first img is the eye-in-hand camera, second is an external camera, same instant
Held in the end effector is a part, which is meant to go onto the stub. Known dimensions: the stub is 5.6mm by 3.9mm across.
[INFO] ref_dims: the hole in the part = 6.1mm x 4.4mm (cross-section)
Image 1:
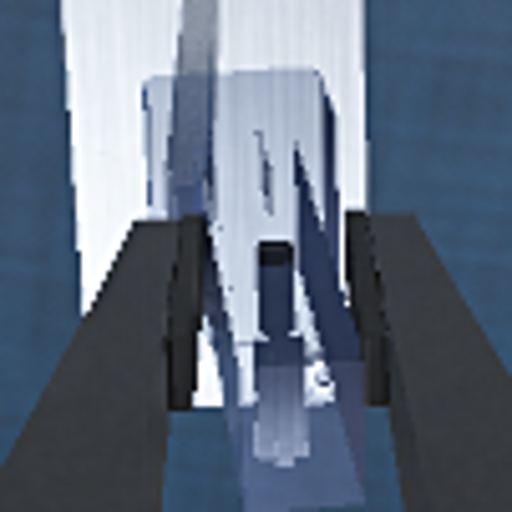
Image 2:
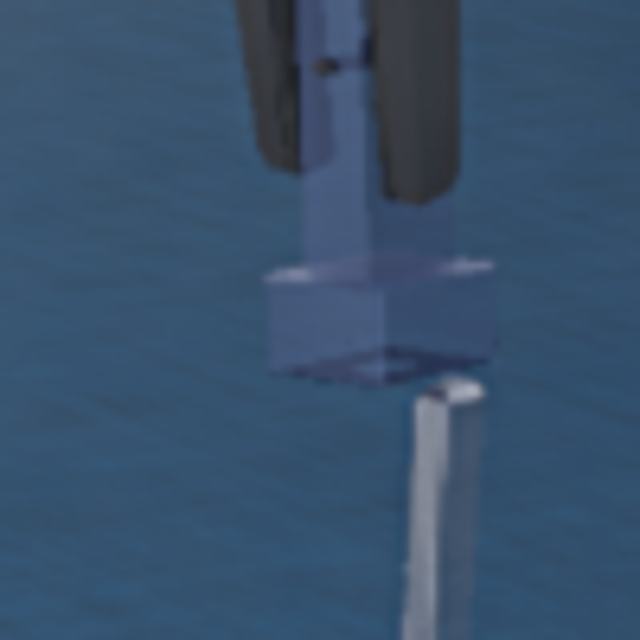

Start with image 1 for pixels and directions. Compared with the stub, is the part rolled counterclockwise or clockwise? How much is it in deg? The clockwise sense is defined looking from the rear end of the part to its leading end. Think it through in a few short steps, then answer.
Across its leading end, its midline runs from (145, 165) to (321, 153)
Matched to the stub, that would run from (145, 165) to (321, 153)
So it's rolled about 0°
Answer: 0 degrees
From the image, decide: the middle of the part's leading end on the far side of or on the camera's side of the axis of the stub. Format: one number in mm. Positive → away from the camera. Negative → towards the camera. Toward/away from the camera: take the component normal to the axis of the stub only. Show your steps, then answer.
Image 1: leading end at (234, 159), stub at (188, 204)
Image 2: leading end at (383, 366), stub at (452, 384)
Let g be the gap along the axis, d the offset away from image 1's camera, and s the offset to the right in image 1
s ≈ 3.6 mm
In image 1 it looks -4.0 mm out along the axis: 0.46 g + 0.89 d - 0.02 s = -4.0
In image 2 it looks 1.2 mm out along the axis: 0.97 g + 0.18 d + 0.18 s = 1.2
Solving: g = 1.5 mm, d = -5.2 mm
Answer: -5.2
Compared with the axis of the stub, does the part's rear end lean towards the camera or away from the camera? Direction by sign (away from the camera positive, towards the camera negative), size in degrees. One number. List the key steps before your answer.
Leading end at (234, 159)
30 mm back along its center line: (280, 344)
If it were straight, that would be at (230, 351)
The difference has a component of 7.2 px towards the camera
At about 12.24 px/mm, that's 7.2 / 12.24 = 0.6 mm
Its rear end leans asin(0.6 / 30) = 1° that way, so its leading end points away from the camera
Answer: -1
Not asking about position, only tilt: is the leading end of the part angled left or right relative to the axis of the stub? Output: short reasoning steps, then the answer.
Leading end at (234, 159)
30 mm back along its center line: (280, 344)
If it were straight, that would be at (230, 351)
The difference has a component of 49.1 px right
At about 14.9 px/mm, that's 49.1 / 14.9 = 3.3 mm
Its rear end leans asin(3.3 / 30) = 6° that way, so its leading end points left
Answer: left
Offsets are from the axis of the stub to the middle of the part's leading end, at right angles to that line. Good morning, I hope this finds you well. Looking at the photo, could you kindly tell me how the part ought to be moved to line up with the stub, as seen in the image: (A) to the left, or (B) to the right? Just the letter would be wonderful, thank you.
A
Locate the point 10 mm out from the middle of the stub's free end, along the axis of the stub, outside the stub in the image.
(184, 261)
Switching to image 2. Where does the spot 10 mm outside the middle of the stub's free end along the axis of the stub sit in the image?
(458, 277)
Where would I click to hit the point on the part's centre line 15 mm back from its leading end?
(378, 204)
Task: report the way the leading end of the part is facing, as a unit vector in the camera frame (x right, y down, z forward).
[0.05, 0.98, 0.17]
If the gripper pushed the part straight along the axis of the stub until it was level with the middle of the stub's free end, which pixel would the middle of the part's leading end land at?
(383, 382)
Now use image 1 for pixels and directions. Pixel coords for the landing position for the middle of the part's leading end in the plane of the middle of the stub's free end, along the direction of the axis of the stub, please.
(234, 151)
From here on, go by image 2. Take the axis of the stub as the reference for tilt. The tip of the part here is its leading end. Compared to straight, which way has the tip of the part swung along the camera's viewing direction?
Toward the camera
